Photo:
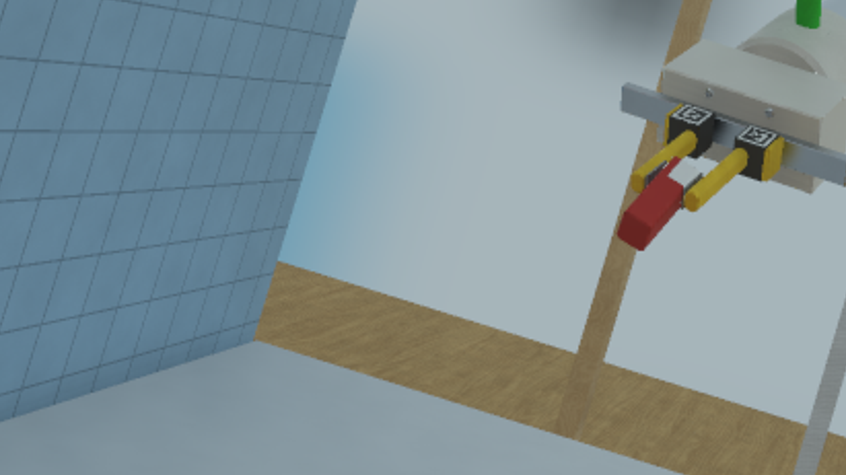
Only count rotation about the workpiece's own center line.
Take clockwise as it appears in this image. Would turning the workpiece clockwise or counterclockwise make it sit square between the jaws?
Counterclockwise

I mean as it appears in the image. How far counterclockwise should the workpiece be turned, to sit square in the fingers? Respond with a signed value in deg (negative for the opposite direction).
17

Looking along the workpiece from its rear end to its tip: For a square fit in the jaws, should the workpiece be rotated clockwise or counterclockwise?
Clockwise

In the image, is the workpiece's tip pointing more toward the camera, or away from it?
Toward

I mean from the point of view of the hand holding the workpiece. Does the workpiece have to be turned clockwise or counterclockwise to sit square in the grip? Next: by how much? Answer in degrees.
Clockwise, 17°
